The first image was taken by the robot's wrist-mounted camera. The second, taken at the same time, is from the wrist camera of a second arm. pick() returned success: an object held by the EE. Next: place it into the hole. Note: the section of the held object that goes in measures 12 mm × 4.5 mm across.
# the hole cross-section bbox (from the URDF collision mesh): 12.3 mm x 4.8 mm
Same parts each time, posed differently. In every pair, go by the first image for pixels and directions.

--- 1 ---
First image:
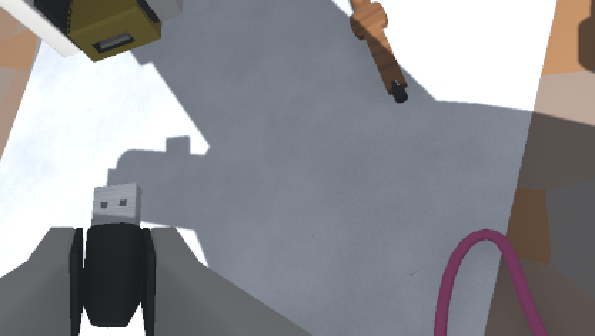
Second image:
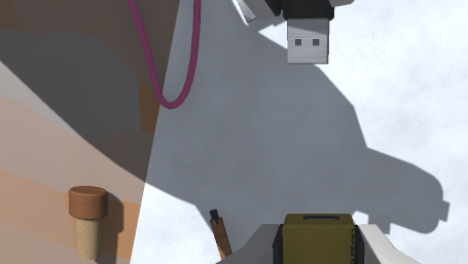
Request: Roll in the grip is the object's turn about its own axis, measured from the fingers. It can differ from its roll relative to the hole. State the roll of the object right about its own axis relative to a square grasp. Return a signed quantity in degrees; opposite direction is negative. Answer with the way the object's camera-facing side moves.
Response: -22
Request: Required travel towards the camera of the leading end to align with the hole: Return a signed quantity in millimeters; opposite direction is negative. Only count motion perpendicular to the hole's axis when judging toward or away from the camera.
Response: -2.5
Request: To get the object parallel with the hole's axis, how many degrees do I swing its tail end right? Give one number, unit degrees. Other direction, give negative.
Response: 1
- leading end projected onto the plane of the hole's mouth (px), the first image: (125, 37)

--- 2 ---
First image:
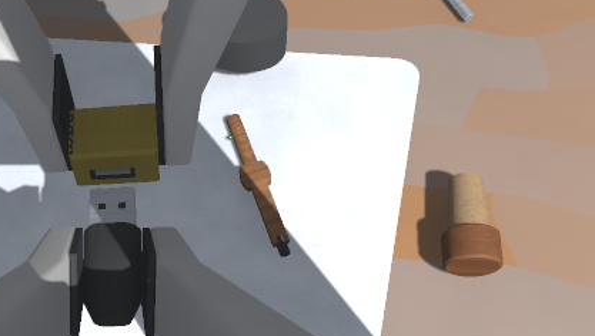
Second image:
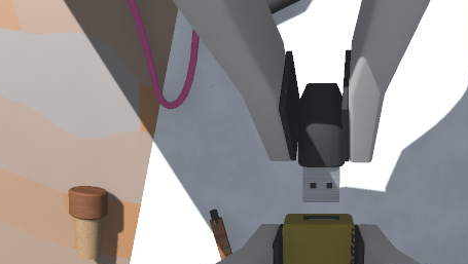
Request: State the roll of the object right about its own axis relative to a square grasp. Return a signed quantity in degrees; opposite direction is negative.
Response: -6
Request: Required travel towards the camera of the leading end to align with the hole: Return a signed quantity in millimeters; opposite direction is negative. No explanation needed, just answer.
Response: 0.1
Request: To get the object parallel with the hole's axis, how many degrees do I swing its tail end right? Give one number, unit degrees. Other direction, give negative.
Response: 0
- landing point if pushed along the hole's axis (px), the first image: (112, 173)

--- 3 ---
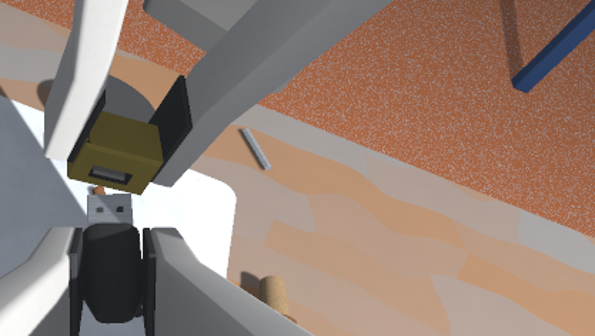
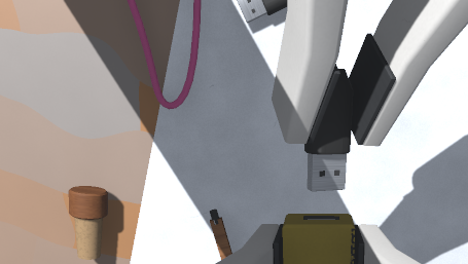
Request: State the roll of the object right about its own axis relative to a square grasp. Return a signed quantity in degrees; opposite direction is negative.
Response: 0
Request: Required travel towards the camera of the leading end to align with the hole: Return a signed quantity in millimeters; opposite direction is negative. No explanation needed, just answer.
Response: -1.4
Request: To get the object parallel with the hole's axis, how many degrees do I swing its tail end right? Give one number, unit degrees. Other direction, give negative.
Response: 2
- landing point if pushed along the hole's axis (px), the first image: (106, 172)

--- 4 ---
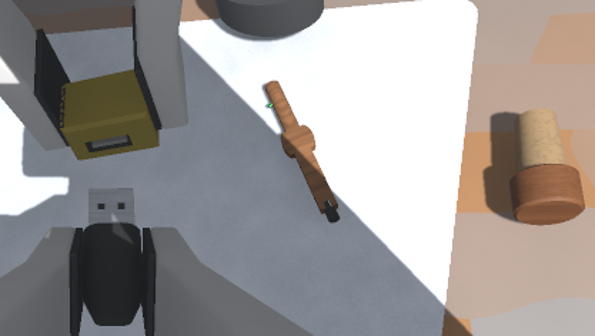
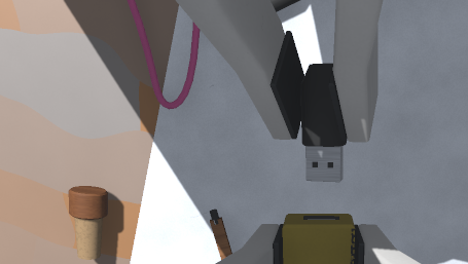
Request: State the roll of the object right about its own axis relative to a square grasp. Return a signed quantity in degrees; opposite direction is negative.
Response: 0
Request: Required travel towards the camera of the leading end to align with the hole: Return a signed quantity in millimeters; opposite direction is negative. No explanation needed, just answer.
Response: 5.9
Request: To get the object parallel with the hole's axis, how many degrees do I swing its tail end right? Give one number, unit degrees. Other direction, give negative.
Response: -1
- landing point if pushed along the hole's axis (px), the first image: (110, 156)

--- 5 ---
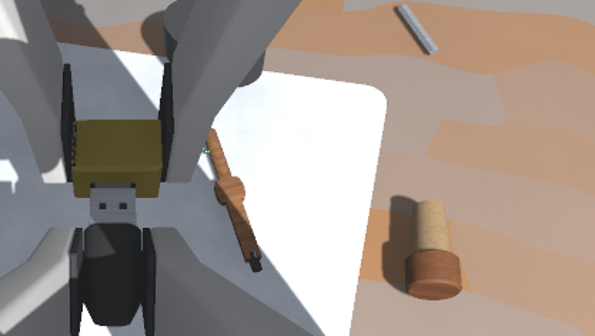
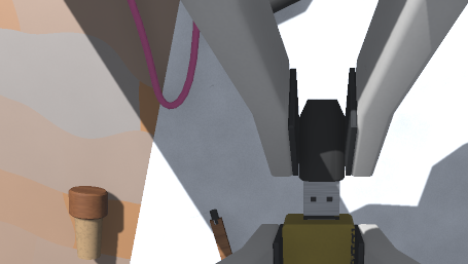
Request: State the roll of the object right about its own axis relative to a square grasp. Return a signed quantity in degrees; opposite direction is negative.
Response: 0
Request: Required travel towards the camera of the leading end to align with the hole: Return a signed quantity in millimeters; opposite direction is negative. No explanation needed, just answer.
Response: 0.0
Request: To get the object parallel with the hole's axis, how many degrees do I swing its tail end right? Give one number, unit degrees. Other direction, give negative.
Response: 0
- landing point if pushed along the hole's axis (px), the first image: (112, 187)
